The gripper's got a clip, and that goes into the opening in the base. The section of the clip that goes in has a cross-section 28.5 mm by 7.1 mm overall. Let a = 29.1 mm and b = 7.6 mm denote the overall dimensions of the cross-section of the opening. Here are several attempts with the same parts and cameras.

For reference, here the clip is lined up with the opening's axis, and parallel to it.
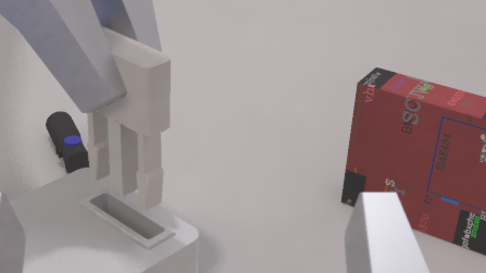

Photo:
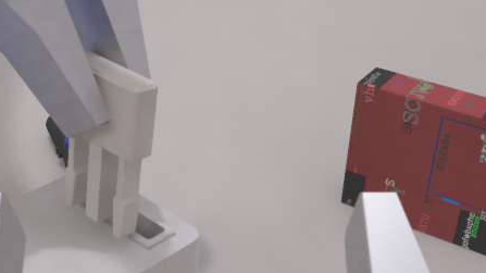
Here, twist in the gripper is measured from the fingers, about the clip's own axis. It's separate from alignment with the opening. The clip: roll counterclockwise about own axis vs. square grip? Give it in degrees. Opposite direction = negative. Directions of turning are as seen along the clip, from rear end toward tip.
0
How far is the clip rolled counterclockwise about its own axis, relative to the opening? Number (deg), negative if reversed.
0
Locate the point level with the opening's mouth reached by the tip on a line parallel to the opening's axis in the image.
(100, 220)

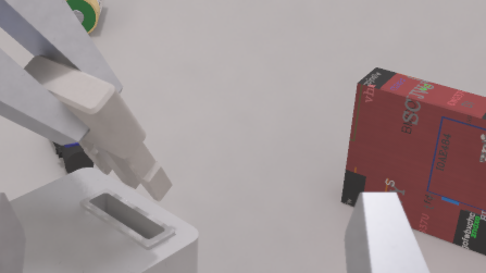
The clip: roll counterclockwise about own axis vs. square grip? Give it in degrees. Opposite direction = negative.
0
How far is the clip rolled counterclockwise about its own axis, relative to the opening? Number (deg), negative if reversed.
3
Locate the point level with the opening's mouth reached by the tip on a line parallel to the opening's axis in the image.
(137, 209)
